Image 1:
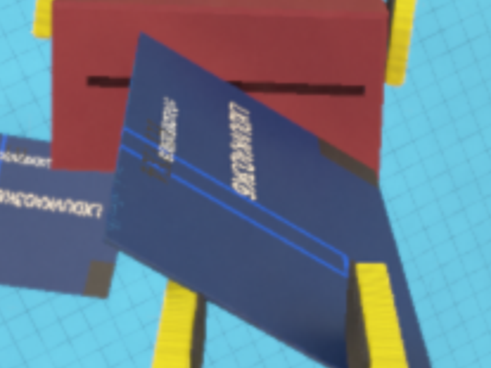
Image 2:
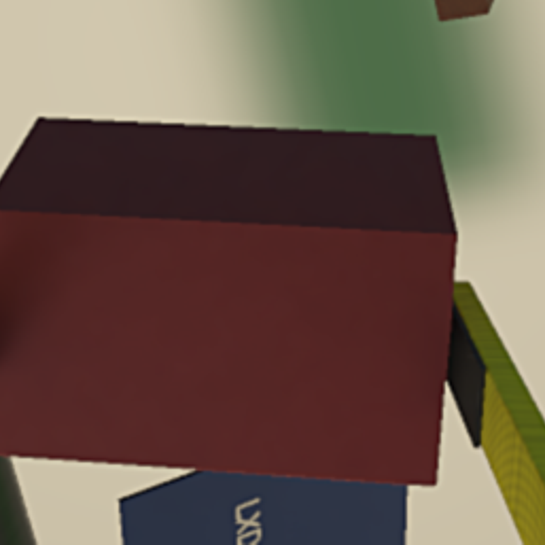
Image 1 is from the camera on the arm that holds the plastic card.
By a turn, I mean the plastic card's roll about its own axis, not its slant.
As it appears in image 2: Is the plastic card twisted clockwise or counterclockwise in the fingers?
Counterclockwise
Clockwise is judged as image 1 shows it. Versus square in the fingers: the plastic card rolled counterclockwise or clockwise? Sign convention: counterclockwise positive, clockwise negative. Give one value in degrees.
-31
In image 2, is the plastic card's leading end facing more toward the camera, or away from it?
Toward
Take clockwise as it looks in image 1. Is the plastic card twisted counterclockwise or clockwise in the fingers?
Clockwise
